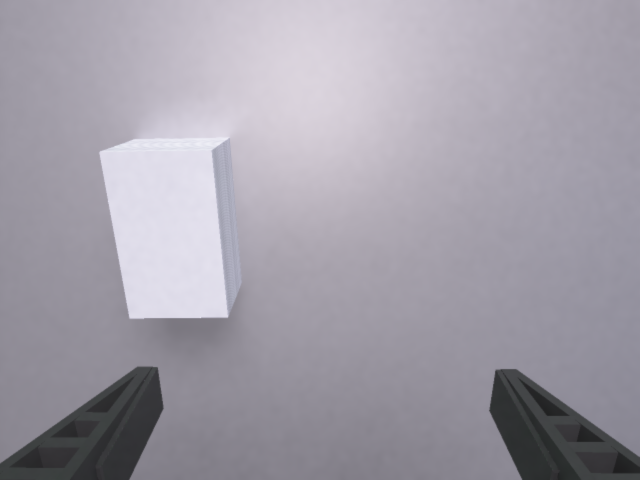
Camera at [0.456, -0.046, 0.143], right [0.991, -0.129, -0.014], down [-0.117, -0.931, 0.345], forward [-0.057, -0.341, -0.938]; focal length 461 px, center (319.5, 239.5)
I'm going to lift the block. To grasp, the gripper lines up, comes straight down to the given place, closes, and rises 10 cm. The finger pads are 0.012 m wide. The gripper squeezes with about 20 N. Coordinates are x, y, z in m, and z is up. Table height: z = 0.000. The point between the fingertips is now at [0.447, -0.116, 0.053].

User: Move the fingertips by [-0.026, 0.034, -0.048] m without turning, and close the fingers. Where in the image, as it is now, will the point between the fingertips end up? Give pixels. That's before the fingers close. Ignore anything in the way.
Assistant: [230, 208]

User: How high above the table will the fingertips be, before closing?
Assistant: 0.005 m

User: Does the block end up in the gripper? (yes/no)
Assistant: yes

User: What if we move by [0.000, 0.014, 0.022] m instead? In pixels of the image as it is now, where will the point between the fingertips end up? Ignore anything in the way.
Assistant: [315, 400]
